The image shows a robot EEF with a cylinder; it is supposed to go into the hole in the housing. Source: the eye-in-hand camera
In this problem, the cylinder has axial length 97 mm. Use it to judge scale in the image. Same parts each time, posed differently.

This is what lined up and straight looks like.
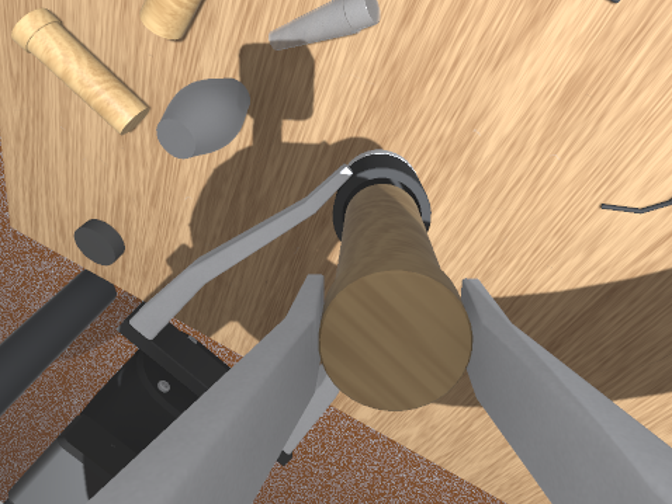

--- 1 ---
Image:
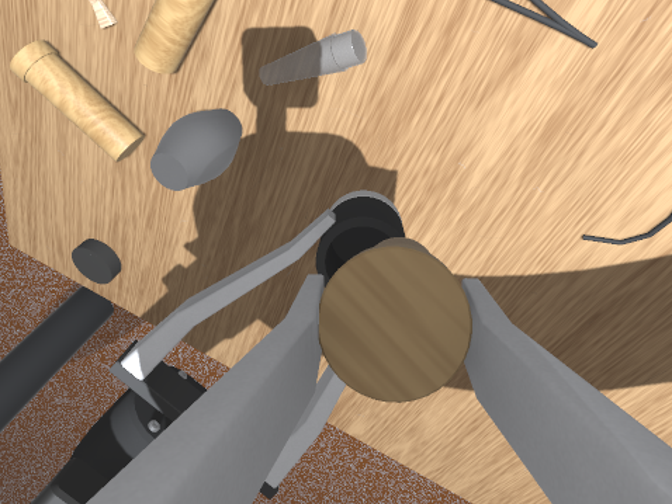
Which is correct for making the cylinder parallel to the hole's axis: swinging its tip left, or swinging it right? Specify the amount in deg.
left, 3.2°

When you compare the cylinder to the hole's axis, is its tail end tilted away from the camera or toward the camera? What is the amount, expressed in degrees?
toward, 15.4°

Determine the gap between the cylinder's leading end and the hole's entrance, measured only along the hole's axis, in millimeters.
13.3 mm

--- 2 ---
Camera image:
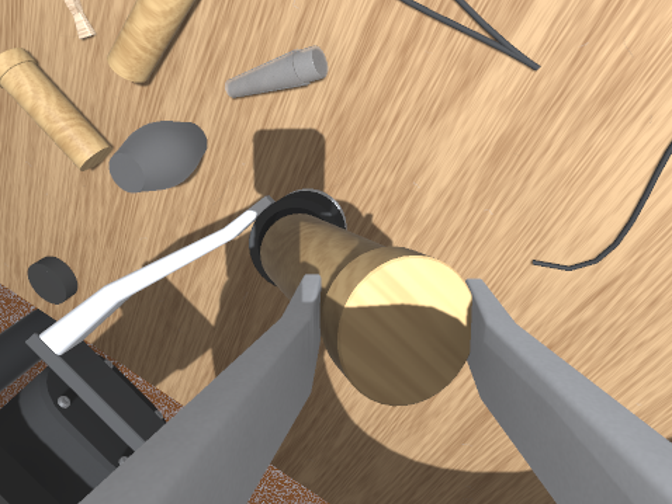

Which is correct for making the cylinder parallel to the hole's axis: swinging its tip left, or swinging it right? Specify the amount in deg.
right, 20.9°

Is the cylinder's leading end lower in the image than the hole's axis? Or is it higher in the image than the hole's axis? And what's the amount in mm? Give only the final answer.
higher, 1.1 mm

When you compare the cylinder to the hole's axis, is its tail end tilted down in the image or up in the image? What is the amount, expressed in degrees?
up, 0.4°

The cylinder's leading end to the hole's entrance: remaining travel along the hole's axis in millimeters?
Can't tell exactly when looking along the axis: roughly 12 to 35 mm. A side view would settle it.

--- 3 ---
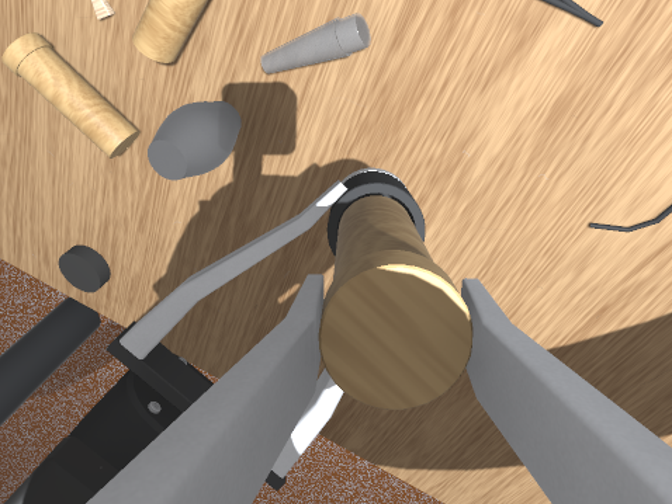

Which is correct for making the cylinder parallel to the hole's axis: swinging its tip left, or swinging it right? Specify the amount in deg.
0.0°

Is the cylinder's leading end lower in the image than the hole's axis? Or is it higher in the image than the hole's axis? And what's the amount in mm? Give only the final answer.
higher, 1.0 mm

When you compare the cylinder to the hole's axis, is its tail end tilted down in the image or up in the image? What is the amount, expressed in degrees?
up, 0.1°

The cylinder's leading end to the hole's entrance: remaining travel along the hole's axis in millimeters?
Can't tell exactly when looking along the axis: roughly 0 to 21 mm. A side view would settle it.
